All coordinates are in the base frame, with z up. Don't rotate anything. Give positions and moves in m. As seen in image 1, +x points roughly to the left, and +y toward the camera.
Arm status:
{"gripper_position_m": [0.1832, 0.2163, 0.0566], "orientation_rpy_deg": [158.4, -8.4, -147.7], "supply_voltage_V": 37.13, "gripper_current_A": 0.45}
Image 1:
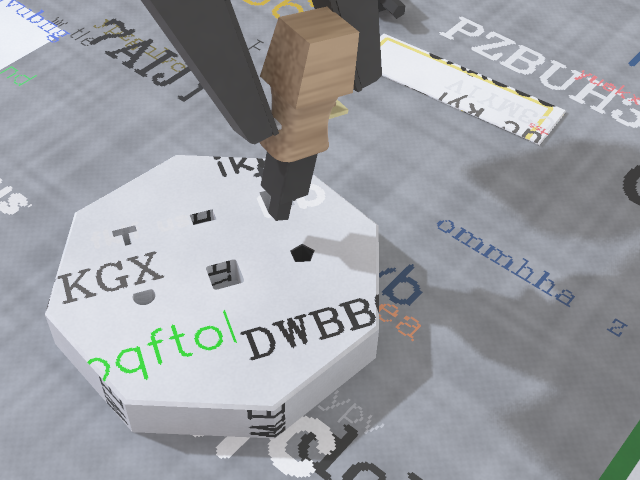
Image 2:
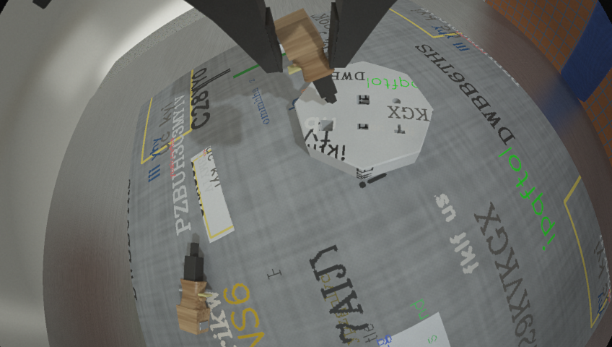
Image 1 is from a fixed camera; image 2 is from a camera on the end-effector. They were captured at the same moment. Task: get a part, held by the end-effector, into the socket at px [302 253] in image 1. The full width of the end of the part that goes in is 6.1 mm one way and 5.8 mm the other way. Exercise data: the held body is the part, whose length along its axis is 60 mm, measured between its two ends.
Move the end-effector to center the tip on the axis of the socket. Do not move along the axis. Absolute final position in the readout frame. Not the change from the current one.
[0.1765, 0.2234, 0.0566]
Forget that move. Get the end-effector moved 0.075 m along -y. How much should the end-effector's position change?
[0.0000, -0.0750, 0.0000]
